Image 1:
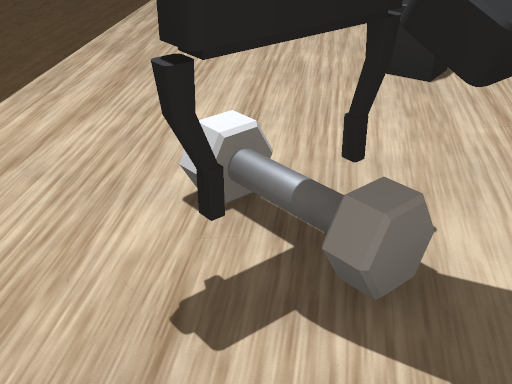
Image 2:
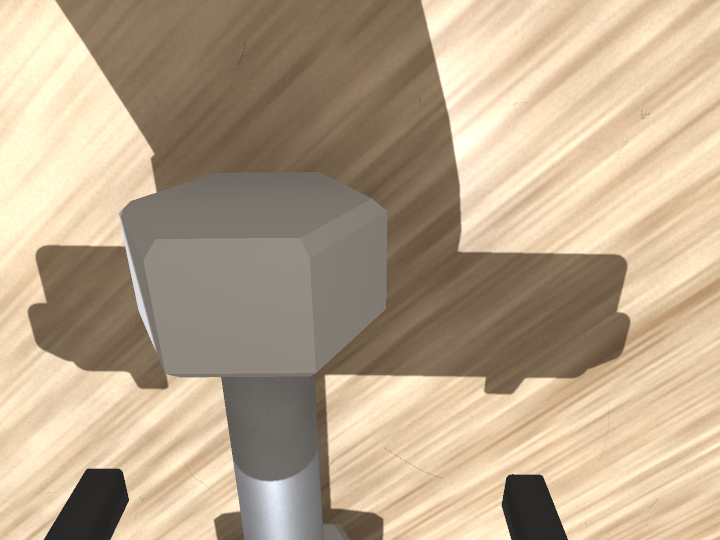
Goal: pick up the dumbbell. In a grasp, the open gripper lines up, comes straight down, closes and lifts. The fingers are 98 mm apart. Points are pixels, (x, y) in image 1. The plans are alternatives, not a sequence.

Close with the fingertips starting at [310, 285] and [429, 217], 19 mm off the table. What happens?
It swings in the fingers, since they grip too far from its center of mass.

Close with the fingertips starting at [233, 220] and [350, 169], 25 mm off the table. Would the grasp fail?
No

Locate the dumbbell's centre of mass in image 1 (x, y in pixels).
[294, 192]

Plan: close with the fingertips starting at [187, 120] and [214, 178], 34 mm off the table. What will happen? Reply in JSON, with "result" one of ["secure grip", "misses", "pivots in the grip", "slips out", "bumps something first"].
{"result": "slips out"}

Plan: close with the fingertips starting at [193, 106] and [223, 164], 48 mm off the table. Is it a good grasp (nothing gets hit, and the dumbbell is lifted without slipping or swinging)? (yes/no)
no

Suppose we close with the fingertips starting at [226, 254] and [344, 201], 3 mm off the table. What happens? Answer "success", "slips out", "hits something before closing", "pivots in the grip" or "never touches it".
success

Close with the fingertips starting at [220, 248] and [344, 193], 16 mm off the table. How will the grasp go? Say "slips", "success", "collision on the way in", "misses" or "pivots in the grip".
success
